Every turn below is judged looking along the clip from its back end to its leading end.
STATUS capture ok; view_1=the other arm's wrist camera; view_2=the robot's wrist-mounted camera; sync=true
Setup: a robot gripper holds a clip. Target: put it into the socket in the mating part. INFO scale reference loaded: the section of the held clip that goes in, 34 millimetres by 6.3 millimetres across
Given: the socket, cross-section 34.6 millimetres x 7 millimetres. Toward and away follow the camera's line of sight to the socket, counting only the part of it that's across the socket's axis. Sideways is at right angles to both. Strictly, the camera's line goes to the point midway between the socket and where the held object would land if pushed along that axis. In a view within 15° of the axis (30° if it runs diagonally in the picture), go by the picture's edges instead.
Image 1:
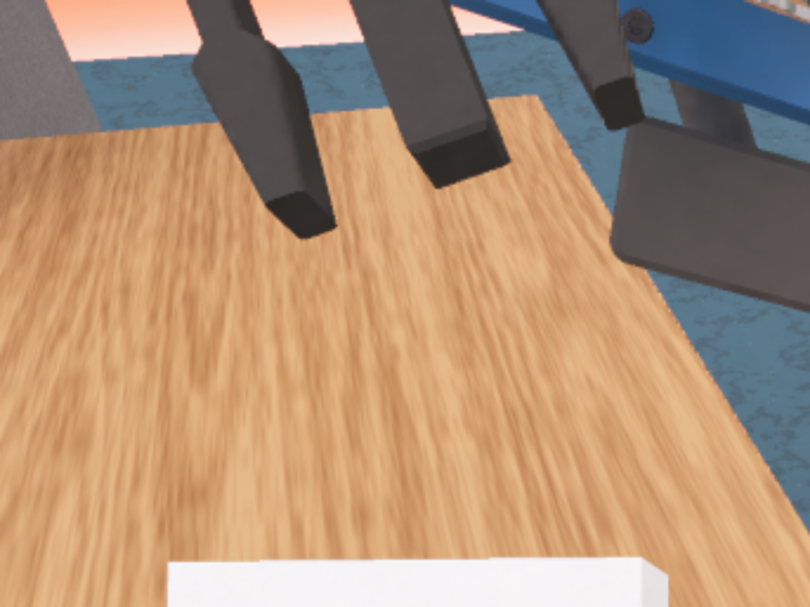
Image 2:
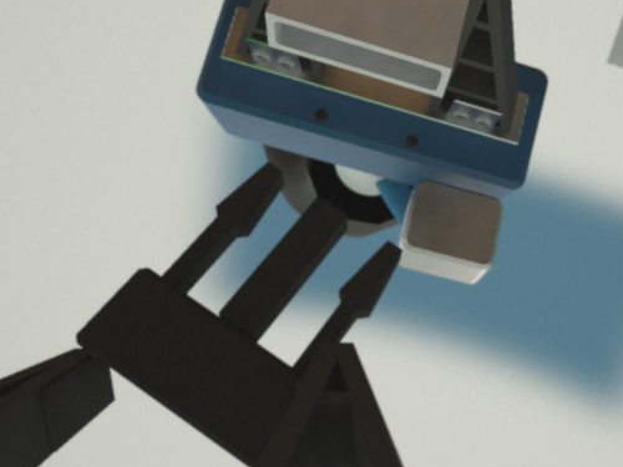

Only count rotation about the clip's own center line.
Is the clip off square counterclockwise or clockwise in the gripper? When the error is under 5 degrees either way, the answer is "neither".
Clockwise
